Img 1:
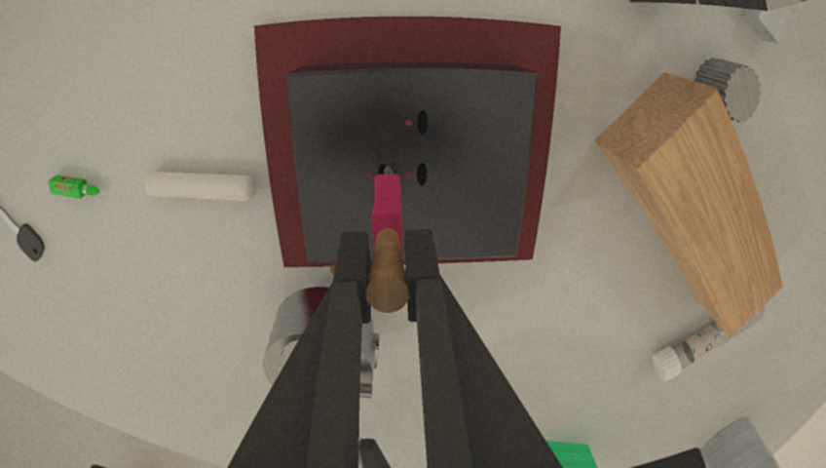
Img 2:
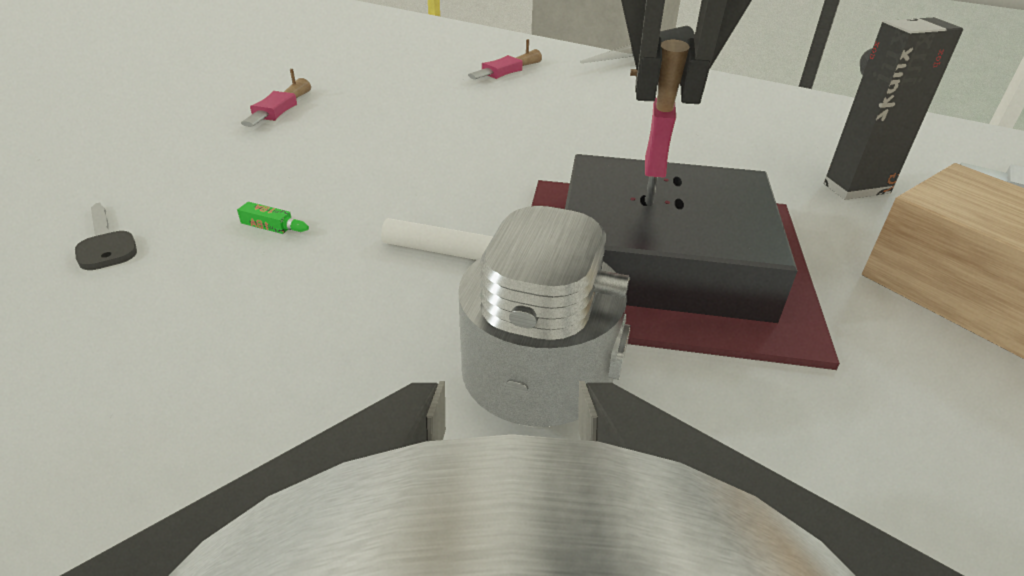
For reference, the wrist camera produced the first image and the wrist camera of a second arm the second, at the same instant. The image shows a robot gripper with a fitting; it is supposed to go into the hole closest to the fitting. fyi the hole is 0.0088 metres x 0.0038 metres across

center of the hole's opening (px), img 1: (382, 175)
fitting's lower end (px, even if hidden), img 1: (388, 176)
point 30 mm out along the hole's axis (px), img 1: (382, 213)
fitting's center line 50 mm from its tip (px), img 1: (387, 262)
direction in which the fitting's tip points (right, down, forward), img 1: [-0.05, -0.54, 0.84]
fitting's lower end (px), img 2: (649, 200)
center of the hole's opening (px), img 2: (644, 200)
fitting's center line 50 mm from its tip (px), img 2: (669, 79)
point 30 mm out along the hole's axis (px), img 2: (656, 130)
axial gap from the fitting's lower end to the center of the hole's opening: 0.4 mm
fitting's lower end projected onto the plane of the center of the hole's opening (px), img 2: (649, 201)
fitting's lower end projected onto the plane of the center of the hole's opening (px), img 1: (388, 176)

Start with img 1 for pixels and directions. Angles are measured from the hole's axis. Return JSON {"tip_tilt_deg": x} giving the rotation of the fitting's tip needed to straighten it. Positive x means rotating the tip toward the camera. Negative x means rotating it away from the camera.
{"tip_tilt_deg": -4}

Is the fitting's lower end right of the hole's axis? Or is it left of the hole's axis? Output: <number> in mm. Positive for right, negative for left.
1.8

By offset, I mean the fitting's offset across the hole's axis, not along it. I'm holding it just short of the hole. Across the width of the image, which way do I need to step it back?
To the left.

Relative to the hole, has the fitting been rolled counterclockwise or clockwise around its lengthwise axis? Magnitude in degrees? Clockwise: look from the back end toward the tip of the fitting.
counterclockwise, 1°

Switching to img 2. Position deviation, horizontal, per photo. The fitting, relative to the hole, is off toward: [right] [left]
Right

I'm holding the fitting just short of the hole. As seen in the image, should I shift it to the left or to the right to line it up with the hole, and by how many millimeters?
To the left, 1.9 mm

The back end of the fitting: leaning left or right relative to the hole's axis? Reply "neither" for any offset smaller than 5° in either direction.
neither
